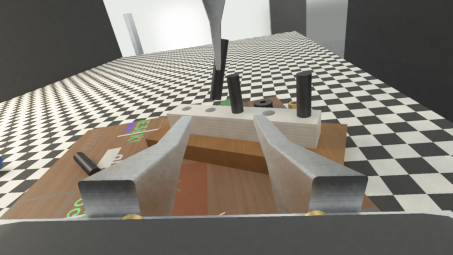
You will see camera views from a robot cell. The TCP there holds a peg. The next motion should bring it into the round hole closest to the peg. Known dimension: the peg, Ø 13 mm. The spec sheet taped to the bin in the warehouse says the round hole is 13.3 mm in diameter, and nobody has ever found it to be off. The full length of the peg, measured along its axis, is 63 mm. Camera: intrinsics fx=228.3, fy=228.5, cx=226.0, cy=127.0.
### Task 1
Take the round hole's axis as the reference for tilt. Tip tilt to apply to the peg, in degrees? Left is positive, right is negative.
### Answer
-17°
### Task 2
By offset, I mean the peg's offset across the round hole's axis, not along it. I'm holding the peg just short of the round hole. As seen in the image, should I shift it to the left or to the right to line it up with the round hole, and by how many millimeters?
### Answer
To the left, 7.7 mm
